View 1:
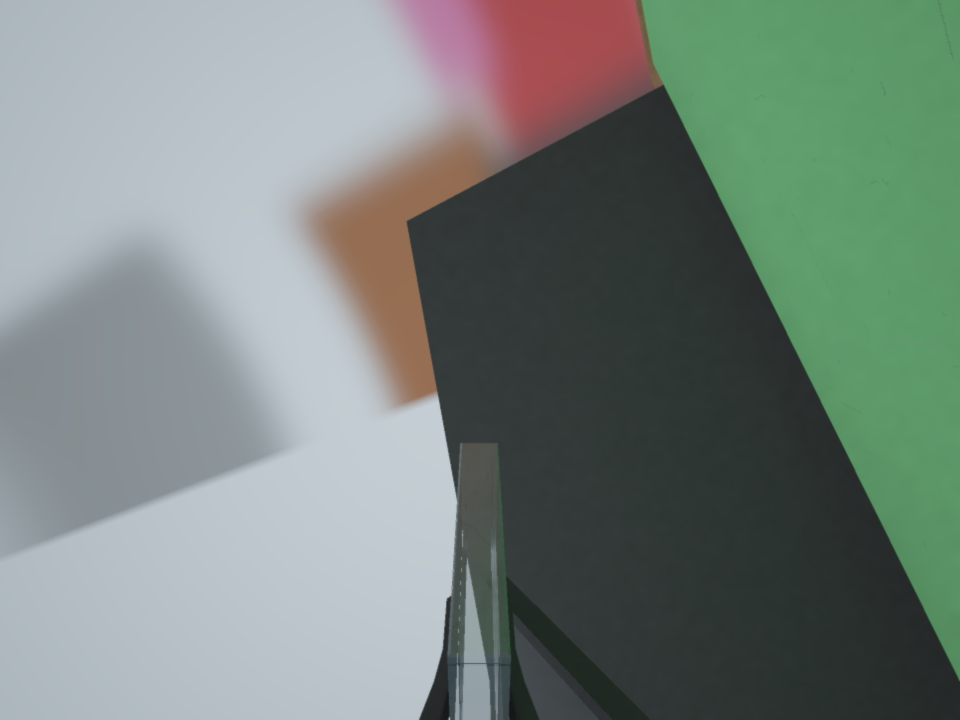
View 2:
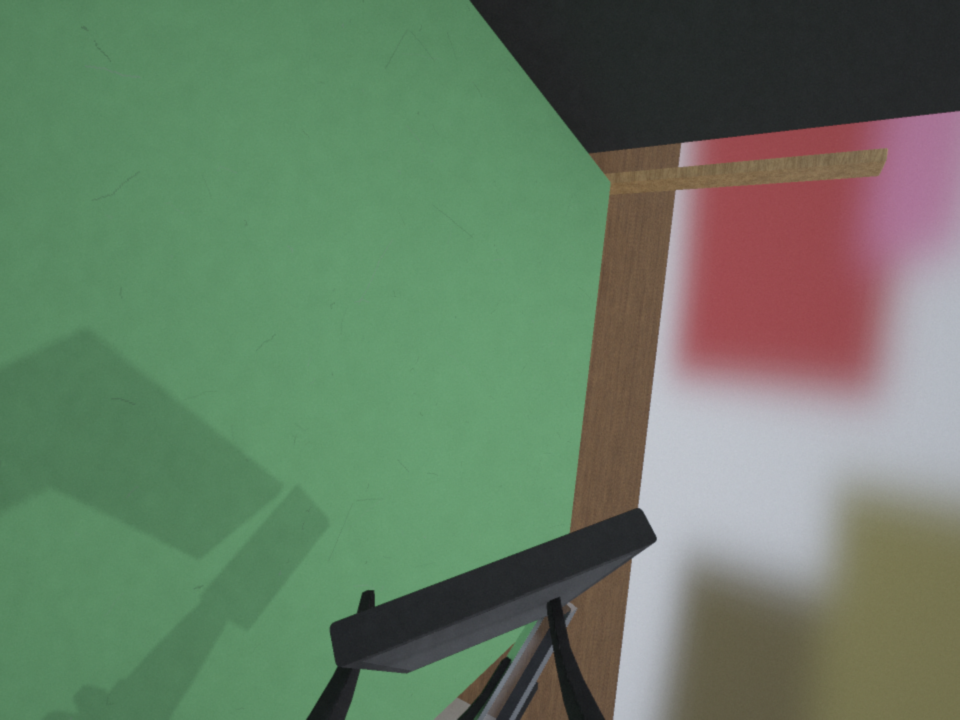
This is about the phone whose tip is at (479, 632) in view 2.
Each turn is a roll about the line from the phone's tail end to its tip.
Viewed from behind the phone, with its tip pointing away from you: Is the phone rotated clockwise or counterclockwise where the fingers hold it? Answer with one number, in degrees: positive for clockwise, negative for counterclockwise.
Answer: -21
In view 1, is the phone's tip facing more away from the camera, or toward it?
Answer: toward
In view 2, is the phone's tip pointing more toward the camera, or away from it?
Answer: away
